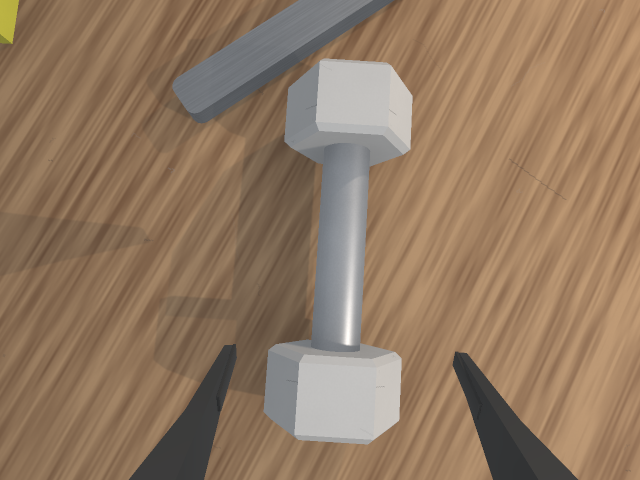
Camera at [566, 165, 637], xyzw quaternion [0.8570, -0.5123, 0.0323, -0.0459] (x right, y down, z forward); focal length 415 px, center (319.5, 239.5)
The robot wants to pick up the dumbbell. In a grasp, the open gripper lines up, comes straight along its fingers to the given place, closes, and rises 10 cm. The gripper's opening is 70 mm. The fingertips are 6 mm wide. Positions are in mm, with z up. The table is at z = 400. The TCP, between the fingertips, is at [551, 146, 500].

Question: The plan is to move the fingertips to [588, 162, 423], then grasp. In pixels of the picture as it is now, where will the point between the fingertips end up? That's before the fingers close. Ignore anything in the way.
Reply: [341, 251]

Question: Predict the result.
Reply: It's held firmly, and lifts cleanly.
